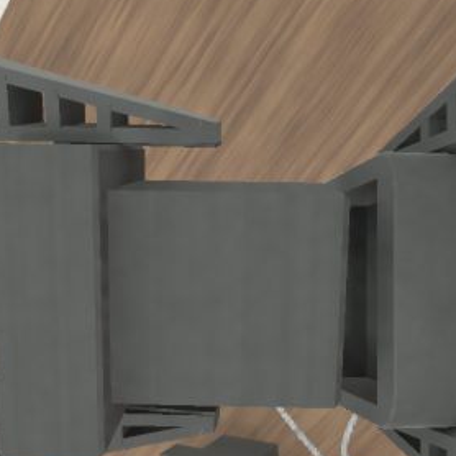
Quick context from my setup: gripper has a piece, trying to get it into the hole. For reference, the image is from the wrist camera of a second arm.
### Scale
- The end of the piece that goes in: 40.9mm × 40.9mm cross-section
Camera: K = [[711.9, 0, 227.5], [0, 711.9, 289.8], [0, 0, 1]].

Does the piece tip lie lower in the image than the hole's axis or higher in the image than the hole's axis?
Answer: higher
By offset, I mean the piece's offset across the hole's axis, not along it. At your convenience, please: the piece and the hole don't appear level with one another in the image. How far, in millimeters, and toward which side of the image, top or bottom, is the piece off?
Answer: Toward the top, 1.7 mm
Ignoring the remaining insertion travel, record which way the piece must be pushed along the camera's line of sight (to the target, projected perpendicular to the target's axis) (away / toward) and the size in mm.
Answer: Away, 11.2 mm
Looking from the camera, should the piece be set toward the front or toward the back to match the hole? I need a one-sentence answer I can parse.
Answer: It should be set toward the back.
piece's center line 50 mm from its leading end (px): (101, 279)
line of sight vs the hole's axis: 72.5°
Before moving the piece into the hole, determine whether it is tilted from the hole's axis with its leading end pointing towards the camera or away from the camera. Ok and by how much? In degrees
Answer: towards, 9.9°
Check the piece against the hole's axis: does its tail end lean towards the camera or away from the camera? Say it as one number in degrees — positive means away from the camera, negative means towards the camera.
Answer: 9.9
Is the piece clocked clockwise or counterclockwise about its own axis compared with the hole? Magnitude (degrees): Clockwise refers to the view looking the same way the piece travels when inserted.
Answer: clockwise, 11.5°
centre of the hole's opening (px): (342, 291)
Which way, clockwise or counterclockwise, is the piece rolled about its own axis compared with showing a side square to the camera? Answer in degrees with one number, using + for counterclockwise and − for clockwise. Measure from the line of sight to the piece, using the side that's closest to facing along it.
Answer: -10.8
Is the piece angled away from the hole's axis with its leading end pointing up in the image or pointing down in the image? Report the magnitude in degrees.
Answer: down, 1.1°
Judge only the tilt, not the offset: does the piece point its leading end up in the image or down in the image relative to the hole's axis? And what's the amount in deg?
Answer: down, 1.1°
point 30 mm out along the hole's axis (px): (213, 291)
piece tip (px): (333, 284)
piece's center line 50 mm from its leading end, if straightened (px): (95, 283)
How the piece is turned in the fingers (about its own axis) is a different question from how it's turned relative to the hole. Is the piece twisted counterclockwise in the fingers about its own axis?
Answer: yes
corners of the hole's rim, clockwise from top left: (316, 205), (377, 178), (377, 405), (316, 378)
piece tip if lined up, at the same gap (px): (319, 291)
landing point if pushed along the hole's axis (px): (358, 284)
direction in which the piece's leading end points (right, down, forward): [1.00, 0.02, -0.03]
